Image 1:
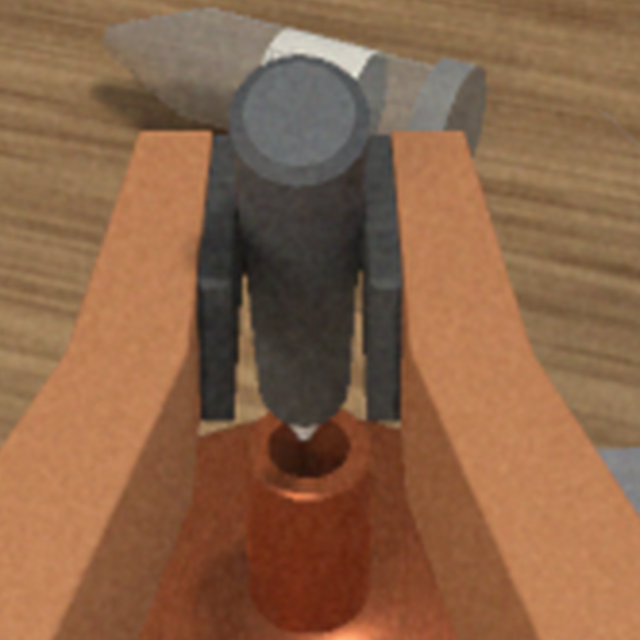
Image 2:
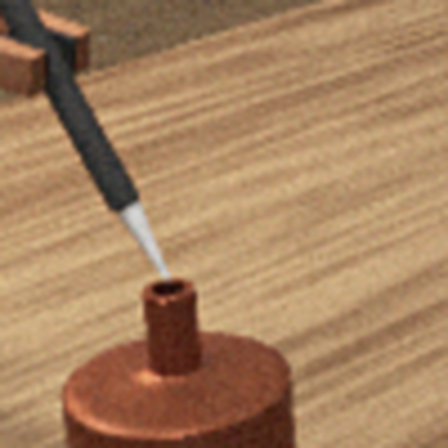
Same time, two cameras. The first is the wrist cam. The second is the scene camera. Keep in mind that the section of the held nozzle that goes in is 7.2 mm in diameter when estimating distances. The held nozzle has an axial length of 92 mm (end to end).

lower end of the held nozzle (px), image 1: [304, 433]
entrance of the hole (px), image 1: [308, 446]
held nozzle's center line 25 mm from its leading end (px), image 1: [303, 376]
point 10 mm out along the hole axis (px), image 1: [308, 382]
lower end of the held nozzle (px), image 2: [167, 278]
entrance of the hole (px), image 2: [168, 288]
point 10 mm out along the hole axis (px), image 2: [165, 254]
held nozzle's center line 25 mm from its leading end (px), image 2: [122, 198]
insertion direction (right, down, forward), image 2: [0.03, 0.95, 0.31]
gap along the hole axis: 2.6 mm
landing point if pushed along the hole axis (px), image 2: [168, 287]
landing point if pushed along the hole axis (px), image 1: [304, 449]

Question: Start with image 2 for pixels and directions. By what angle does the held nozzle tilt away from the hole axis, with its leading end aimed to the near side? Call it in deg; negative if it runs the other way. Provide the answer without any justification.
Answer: 20

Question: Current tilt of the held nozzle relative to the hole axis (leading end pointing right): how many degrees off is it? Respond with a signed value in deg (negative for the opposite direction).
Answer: 24

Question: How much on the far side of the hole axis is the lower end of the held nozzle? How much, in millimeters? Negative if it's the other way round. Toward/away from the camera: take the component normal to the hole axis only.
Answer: 0.6

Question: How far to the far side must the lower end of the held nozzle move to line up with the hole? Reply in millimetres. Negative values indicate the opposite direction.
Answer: -0.6
